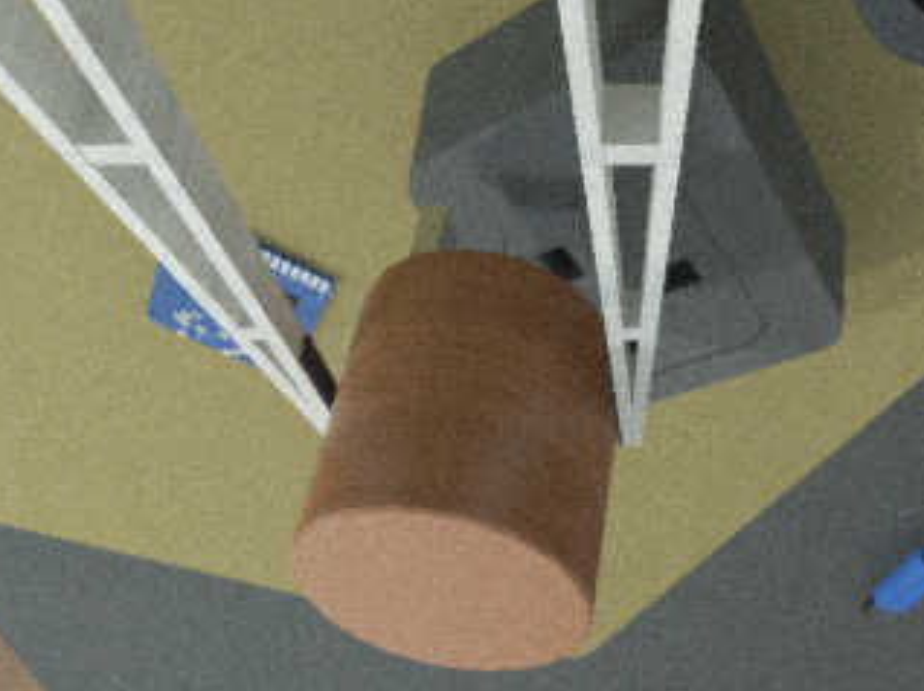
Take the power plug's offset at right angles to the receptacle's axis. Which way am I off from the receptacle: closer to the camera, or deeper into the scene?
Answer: Closer to the camera.

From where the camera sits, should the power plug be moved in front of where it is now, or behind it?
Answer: behind

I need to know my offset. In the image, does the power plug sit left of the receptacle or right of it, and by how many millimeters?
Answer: Left of it, 22.3 mm

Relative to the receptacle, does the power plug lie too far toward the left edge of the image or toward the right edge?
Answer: It lies too far toward the left edge.

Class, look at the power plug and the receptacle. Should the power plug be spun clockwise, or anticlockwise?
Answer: anticlockwise

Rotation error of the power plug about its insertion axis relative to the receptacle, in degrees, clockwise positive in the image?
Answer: +29

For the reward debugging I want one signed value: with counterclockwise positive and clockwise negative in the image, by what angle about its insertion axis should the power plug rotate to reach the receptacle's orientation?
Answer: 29°

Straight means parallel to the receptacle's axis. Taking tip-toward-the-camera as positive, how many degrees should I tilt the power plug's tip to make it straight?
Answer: 9 degrees

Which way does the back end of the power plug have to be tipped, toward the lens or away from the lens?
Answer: Away from the lens

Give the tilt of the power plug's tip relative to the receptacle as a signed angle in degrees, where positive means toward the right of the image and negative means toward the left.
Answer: +2°
